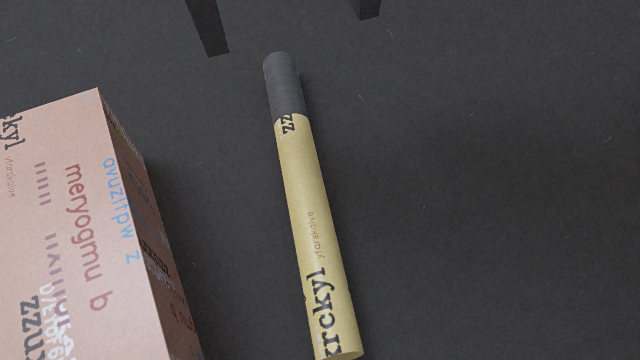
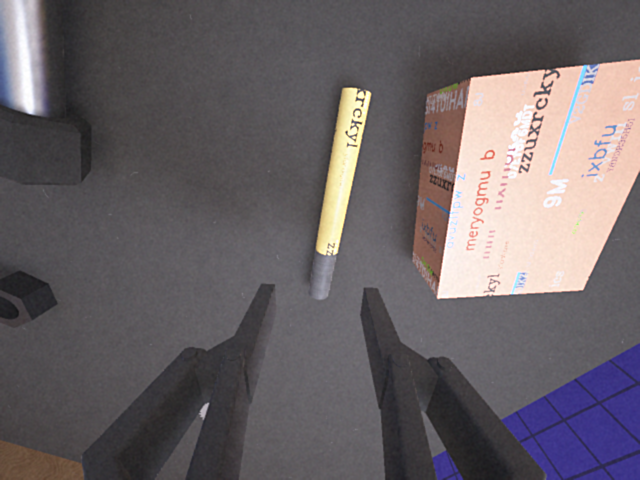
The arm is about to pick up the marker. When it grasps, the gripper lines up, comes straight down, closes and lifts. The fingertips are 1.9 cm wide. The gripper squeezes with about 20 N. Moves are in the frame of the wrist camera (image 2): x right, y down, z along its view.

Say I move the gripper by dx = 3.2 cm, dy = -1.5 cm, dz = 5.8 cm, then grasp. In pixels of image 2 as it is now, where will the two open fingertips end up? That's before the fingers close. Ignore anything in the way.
[330, 261] and [388, 263]

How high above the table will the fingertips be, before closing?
0.1 cm

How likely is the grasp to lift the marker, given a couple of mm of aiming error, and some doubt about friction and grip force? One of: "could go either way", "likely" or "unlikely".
unlikely

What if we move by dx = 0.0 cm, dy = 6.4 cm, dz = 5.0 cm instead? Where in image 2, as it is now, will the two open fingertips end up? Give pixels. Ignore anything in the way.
[289, 366] and [350, 369]

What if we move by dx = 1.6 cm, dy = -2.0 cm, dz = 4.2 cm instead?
[309, 255] and [373, 257]

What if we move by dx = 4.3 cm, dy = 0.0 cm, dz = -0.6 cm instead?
[358, 301] and [448, 305]
